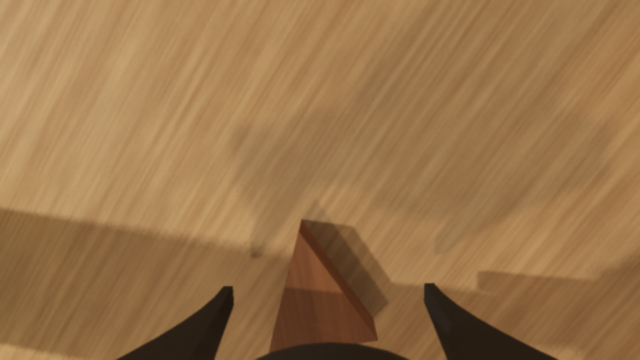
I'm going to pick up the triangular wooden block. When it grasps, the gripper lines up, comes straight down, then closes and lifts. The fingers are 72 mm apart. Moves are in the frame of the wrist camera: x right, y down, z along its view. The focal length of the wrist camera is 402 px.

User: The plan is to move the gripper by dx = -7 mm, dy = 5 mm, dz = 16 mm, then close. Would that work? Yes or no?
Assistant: Yes

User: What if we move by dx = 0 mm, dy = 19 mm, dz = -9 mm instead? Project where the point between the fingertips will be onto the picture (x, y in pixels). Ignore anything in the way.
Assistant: [328, 353]

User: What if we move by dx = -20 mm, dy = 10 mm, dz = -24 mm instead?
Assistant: [268, 344]
